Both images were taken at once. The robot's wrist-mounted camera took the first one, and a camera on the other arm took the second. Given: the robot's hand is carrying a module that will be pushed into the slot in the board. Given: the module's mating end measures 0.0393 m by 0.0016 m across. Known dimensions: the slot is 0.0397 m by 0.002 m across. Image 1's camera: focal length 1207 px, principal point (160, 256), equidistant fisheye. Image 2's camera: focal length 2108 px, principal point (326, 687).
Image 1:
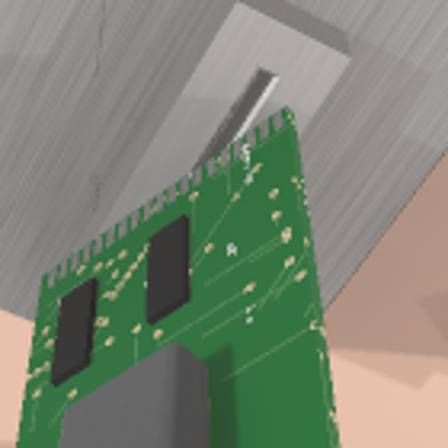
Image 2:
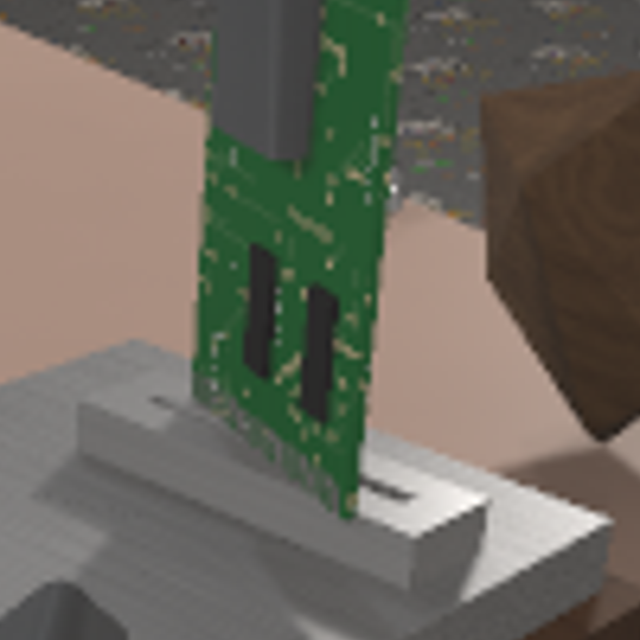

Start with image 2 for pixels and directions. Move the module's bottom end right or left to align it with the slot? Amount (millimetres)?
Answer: 1 mm right
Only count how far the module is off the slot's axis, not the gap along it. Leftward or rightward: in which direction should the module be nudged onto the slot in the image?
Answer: Rightward
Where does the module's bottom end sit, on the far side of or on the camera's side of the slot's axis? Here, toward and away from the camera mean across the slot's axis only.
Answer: Camera's side
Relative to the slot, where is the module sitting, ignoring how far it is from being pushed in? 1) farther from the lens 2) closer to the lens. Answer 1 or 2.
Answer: 2
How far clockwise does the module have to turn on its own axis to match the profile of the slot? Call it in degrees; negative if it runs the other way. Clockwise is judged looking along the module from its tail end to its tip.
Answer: -22
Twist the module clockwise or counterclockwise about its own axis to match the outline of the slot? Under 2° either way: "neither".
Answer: Counterclockwise
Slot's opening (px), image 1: (186, 200)
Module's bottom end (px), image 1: (162, 198)
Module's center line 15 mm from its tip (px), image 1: (160, 272)
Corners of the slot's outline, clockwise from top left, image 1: (259, 71), (274, 78), (122, 314), (109, 308)
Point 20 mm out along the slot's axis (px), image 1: (186, 303)
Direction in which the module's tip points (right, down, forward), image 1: [0.02, -0.60, 0.80]
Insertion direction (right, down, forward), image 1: [0.02, -0.60, 0.80]
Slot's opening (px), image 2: (277, 447)
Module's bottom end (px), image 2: (268, 454)
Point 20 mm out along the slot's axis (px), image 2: (290, 291)
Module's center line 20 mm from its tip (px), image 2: (281, 297)
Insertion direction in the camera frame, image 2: [-0.09, 0.86, 0.50]
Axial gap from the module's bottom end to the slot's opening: 0 mm
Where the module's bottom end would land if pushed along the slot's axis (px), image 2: (268, 455)
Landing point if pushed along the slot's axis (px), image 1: (162, 197)
